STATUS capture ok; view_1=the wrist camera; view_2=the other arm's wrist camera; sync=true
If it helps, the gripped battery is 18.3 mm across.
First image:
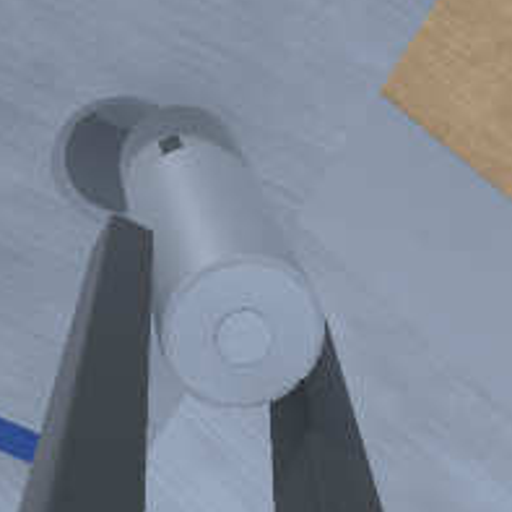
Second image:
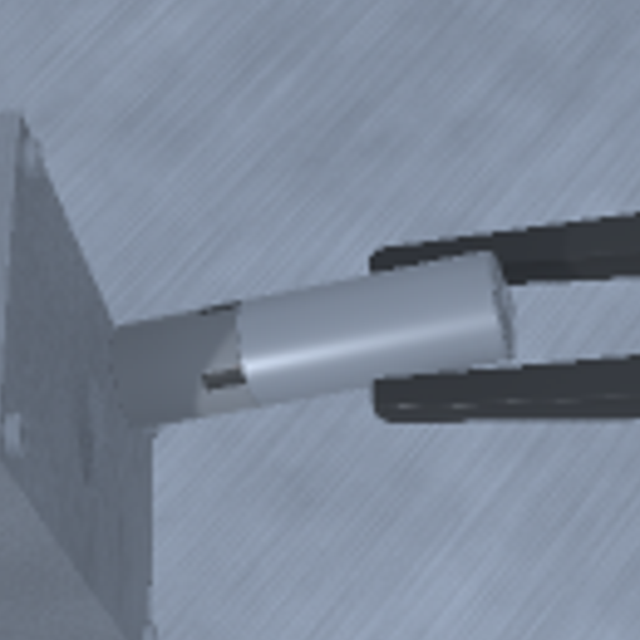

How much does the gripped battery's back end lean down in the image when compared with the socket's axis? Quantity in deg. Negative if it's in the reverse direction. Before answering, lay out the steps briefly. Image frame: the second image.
Tip at (129, 377)
50 mm back along its center line: (414, 322)
If it were straight, that would be at (422, 355)
The difference has a component of 32.2 px up in the image
At about 6.03 px/mm, that's 32.2 / 6.03 = 5.3 mm
Its back end leans asin(5.3 / 50) = 6° that way, so its tip points down in the image
Final answer: -6
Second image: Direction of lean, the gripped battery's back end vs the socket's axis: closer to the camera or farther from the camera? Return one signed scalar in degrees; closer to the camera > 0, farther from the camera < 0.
9
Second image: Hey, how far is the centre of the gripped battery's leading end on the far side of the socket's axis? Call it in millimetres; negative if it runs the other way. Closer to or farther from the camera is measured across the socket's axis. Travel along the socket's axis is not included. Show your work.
The second image: tip at (129, 377), socket at (91, 430)
The first image: tip at (179, 163), socket at (124, 164)
Let g be the gap along the axis, d the offset away from the second image's camera, and s the offset downward in the second image
s ≈ -8.8 mm
In the second image it looks 7.2 mm out along the axis: 0.98 g + 0.21 d = 7.2
In the first image it looks -1.1 mm out along the axis: 0.43 g + 0.9 d + 0.06 s = -1.1
Solving: g = 8.3 mm, d = -4.6 mm
Final answer: -4.6
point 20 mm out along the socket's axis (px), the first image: (118, 223)
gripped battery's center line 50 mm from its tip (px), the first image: (224, 284)
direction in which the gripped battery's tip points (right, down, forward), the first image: [-0.12, -0.34, 0.93]
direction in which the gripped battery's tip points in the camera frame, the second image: [-0.97, 0.20, 0.17]
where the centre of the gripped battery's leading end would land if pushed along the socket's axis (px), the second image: (82, 380)
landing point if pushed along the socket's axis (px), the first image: (180, 140)
